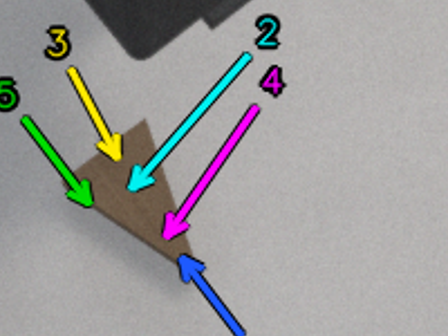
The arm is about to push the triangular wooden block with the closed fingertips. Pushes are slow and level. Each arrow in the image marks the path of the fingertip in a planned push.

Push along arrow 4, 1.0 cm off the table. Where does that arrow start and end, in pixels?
From (255, 108) to (167, 235)

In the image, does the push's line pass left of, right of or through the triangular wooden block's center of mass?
Right of it

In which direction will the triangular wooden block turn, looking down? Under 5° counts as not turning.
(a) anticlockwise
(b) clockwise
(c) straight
b
